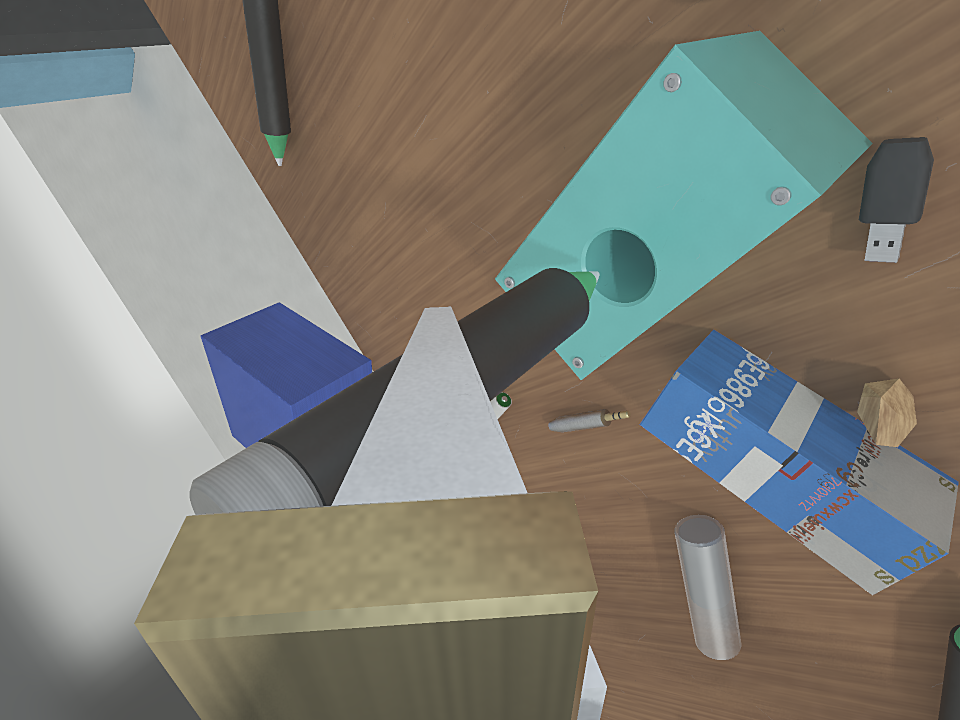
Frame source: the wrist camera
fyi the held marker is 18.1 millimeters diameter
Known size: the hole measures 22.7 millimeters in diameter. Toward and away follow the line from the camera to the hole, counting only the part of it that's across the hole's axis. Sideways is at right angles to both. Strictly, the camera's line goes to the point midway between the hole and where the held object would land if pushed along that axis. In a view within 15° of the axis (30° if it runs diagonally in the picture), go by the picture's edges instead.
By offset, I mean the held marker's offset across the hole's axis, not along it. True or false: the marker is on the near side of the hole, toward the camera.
False
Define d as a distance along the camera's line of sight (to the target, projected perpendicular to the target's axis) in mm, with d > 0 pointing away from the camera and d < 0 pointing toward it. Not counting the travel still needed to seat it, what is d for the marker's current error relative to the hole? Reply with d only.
1
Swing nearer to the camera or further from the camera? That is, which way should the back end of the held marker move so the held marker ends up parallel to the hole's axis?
Further
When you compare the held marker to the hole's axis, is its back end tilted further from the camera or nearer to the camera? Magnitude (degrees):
3° nearer
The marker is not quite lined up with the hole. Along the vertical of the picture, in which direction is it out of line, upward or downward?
Upward
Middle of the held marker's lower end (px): (596, 274)
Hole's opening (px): (617, 268)
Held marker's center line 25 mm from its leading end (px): (552, 305)
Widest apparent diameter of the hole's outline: 76 px
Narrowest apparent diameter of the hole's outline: 66 px
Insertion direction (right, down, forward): [0.64, -0.44, 0.63]
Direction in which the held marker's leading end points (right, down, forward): [0.60, -0.43, 0.67]
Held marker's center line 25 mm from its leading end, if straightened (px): (547, 306)
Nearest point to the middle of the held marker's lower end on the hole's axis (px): (602, 278)
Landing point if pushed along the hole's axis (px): (611, 264)
